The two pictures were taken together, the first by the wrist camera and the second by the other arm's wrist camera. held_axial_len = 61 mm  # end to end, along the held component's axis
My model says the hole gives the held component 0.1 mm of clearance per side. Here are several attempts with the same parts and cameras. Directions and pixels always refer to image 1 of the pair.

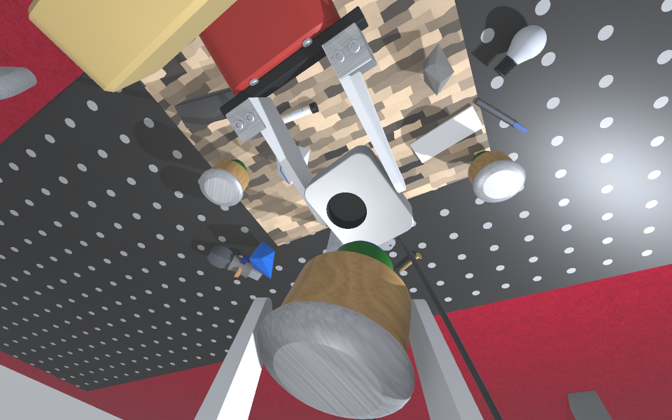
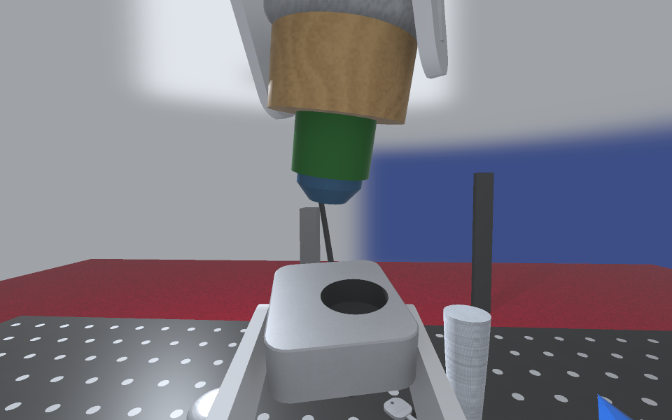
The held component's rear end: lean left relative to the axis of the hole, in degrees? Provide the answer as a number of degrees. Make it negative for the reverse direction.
7
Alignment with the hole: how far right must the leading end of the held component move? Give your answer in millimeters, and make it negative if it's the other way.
-14.2
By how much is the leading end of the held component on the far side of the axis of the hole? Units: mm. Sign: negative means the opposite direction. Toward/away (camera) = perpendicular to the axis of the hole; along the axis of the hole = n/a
3.8
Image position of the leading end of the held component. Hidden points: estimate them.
(366, 253)
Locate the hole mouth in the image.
(346, 211)
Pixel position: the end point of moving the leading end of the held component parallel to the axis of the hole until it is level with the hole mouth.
(370, 222)

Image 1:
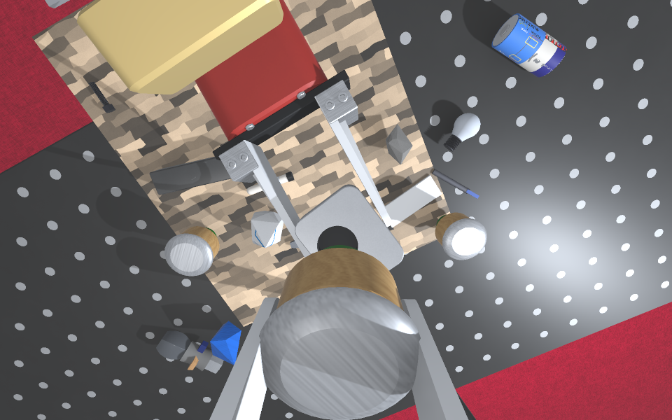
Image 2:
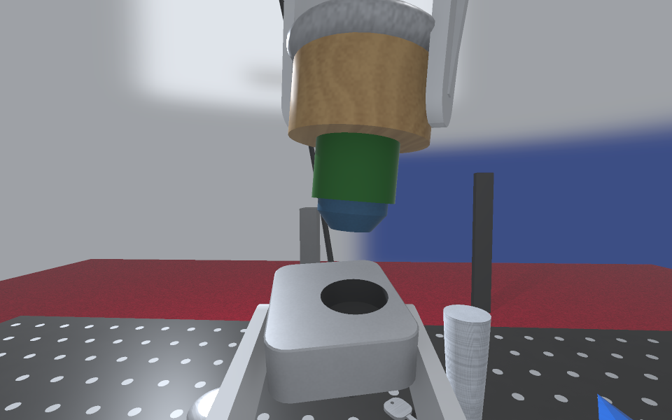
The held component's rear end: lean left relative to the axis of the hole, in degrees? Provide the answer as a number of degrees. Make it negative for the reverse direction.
-1
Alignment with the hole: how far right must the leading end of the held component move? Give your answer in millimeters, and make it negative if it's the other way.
-1.8
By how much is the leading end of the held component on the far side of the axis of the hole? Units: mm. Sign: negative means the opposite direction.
0.7
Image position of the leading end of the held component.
(340, 260)
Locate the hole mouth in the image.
(337, 245)
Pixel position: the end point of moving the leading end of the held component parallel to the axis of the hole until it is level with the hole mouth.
(340, 247)

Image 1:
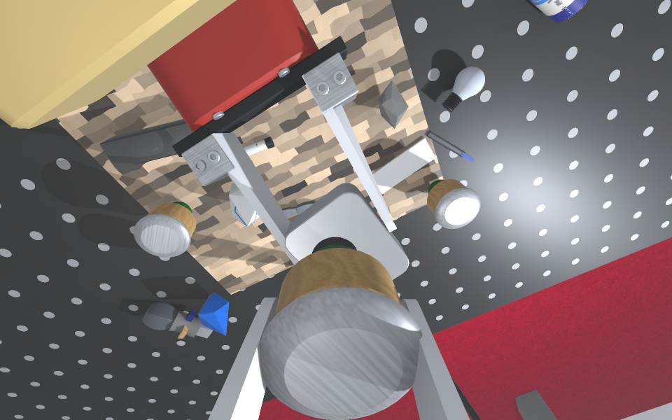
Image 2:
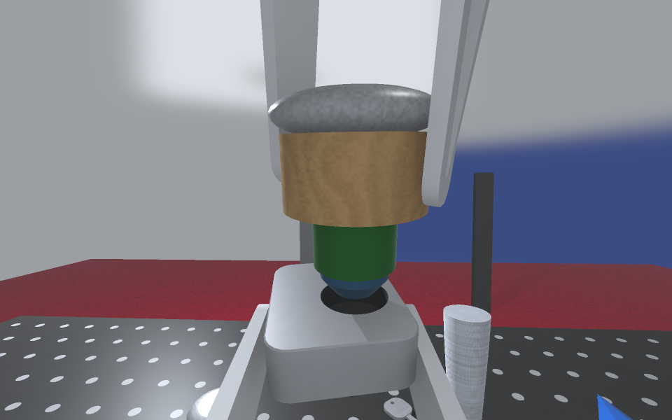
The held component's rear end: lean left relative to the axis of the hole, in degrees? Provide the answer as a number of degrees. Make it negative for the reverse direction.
0
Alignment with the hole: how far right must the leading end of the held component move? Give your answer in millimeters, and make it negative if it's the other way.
0.1
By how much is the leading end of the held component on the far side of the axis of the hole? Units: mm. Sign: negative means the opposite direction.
0.0
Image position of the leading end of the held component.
(334, 260)
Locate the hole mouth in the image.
(334, 258)
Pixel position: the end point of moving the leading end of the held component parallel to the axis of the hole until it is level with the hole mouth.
(334, 258)

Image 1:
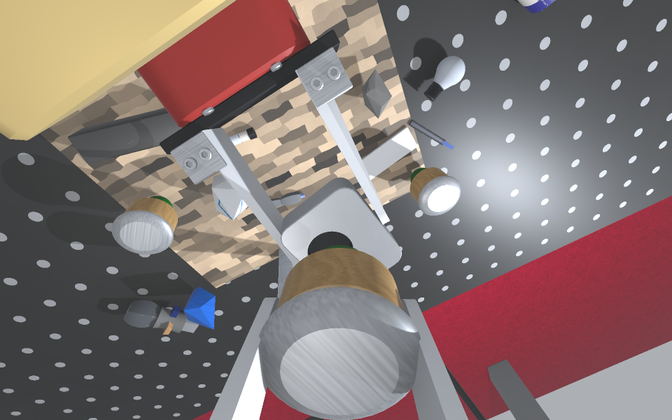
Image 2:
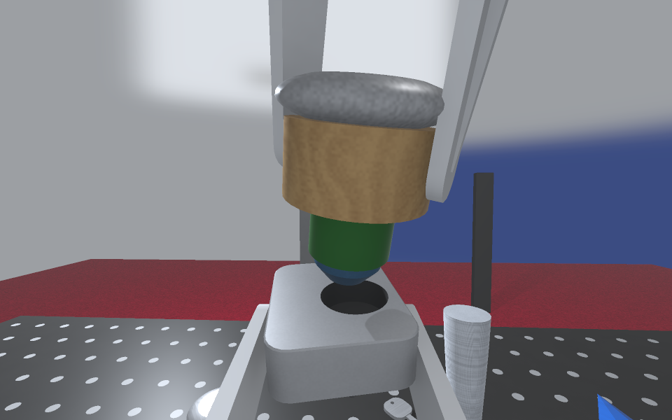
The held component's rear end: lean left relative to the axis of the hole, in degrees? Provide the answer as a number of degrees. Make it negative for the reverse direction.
7
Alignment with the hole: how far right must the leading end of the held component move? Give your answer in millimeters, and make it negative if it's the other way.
-3.5
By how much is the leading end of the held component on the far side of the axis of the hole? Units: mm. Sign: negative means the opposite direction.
2.1
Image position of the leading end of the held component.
(340, 260)
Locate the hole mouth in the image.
(330, 251)
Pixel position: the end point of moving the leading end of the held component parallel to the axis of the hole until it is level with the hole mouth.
(338, 253)
